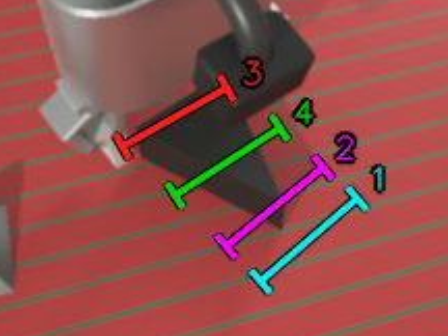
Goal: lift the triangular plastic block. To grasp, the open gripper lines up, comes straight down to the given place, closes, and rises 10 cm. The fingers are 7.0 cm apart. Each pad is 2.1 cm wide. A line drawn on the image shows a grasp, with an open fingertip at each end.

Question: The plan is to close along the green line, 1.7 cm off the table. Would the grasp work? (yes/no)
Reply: yes
